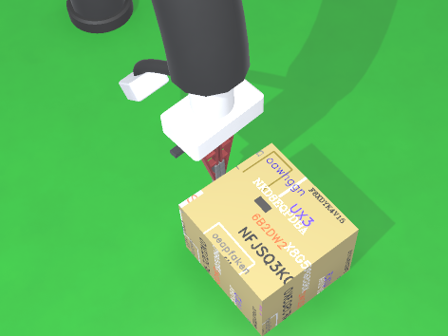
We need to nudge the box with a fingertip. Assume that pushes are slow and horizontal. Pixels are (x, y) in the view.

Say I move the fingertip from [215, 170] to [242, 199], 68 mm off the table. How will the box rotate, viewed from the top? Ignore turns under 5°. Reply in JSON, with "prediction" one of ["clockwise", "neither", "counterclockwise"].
{"prediction": "neither"}
